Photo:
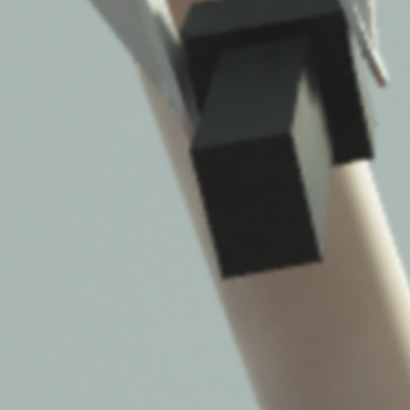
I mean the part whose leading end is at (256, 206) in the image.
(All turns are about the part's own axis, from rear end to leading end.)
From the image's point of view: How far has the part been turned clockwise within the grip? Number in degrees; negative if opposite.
13
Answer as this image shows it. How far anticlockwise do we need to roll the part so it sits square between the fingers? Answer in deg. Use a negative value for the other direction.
13
